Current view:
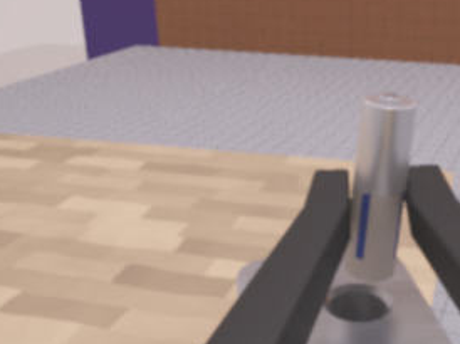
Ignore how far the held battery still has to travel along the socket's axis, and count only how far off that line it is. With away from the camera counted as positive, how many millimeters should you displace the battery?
-4.5 mm

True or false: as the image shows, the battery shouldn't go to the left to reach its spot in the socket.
False

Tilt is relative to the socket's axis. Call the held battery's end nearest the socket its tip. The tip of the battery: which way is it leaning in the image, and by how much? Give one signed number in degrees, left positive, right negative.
5°

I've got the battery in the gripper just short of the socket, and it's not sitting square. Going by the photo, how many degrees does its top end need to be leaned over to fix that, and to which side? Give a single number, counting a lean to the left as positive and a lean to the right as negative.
5°
